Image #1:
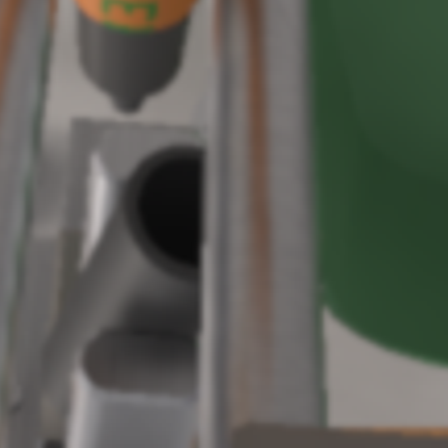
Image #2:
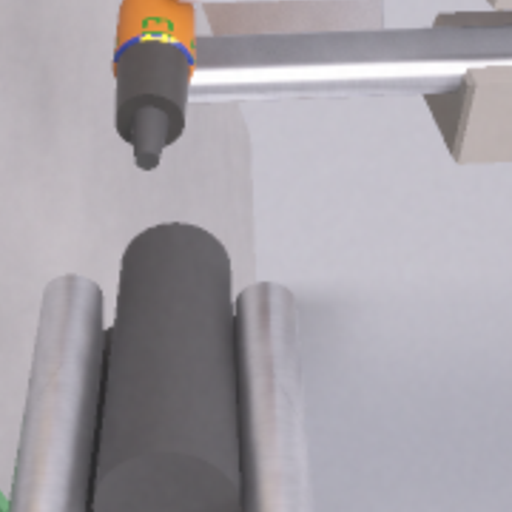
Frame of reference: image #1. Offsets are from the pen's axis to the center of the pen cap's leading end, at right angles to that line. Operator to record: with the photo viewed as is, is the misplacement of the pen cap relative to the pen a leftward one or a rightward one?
Rightward
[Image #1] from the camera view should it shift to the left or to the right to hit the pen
to the left
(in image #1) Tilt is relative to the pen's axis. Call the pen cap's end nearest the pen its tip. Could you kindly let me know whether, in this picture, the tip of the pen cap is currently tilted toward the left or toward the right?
The tip is tilted toward the right.
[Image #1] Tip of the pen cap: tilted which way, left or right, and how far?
11.5° to the right
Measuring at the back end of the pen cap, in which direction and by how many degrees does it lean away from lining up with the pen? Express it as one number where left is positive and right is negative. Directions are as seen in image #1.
+11.5°
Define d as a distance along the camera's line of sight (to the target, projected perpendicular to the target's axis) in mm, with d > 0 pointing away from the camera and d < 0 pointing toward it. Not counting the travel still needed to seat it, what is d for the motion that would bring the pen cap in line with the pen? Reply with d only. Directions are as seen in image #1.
4.2
